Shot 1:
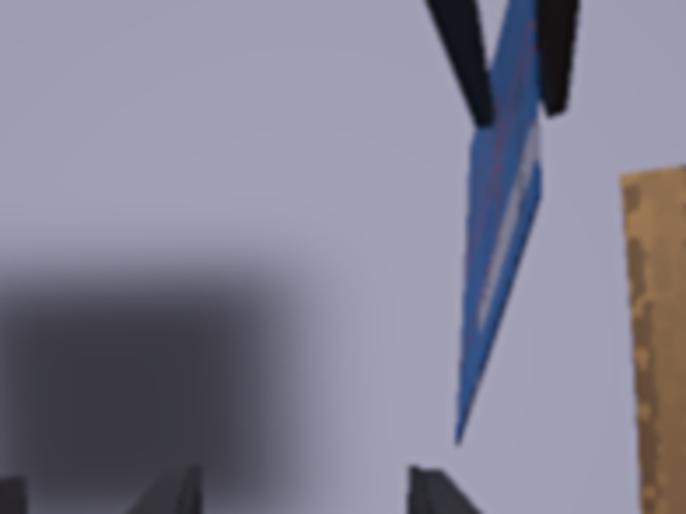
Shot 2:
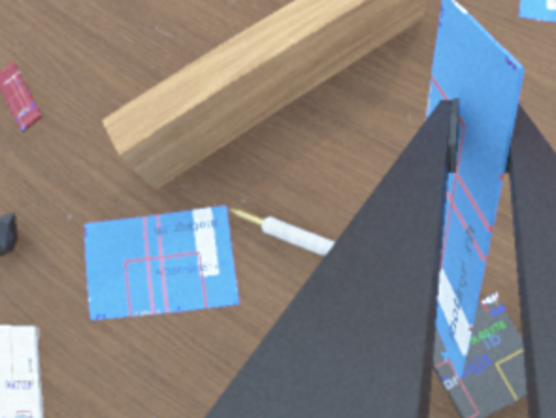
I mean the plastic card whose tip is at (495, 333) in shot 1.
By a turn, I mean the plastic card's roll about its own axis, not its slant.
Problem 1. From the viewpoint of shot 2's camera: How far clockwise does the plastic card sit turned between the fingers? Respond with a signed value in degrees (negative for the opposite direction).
-19
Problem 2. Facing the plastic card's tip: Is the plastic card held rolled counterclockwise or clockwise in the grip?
Clockwise
